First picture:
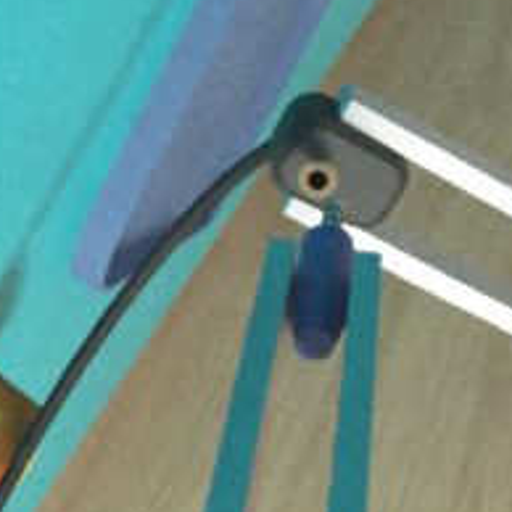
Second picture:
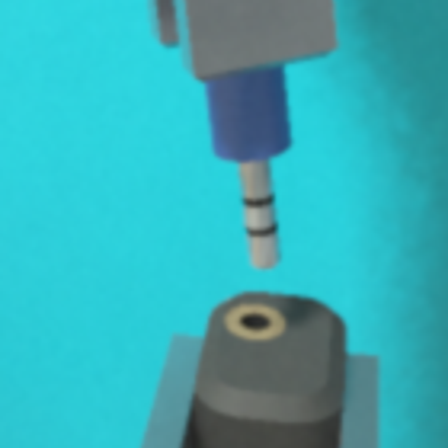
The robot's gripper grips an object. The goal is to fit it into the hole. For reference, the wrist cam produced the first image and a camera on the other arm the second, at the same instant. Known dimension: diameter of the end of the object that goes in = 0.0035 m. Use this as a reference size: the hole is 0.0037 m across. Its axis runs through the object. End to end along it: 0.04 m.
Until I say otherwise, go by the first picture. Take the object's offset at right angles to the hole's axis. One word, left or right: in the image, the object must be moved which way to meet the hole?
left
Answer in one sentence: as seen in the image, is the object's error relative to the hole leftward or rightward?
Its error is rightward.
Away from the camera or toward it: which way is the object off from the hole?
away
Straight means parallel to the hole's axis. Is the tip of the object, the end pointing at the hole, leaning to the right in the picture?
Yes
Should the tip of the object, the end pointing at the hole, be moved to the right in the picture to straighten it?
No
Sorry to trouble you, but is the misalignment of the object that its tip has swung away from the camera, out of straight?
No
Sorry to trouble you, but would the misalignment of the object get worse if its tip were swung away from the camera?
No
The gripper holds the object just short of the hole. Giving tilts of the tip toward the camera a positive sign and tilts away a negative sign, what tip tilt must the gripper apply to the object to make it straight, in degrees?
-6.3°
